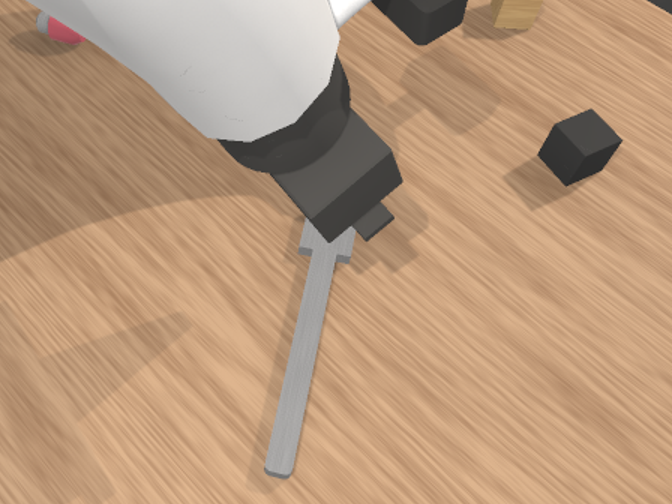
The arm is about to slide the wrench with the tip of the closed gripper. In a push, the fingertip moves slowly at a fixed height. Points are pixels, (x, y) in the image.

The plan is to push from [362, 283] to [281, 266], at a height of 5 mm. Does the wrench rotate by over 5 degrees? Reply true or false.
true
